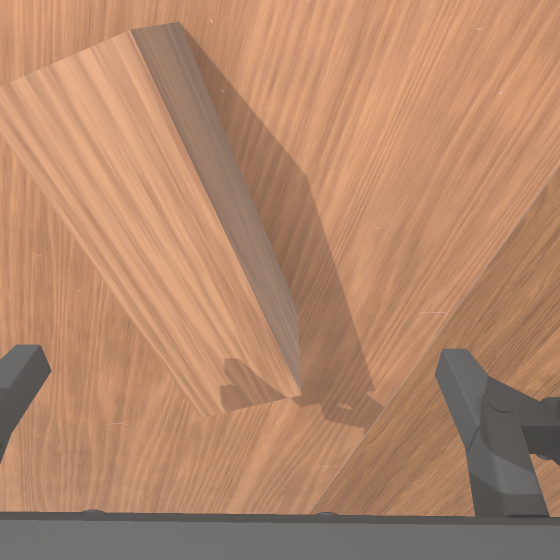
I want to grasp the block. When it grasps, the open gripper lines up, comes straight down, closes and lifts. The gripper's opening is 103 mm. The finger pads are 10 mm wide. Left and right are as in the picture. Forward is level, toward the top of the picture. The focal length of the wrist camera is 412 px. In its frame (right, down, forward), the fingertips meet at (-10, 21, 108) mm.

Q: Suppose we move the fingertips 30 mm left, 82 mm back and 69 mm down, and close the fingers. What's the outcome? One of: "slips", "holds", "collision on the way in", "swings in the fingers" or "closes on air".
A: slips

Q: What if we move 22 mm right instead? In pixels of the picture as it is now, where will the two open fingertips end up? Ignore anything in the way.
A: (130, 358) and (522, 362)

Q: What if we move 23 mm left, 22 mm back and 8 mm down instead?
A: (7, 392) and (341, 396)

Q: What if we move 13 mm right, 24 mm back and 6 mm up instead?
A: (108, 436) and (473, 440)

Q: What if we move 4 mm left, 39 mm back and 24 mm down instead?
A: (100, 389) and (384, 391)

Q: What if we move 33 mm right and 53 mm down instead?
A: (202, 256) and (481, 259)

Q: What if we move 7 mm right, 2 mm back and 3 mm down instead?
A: (80, 356) and (460, 359)
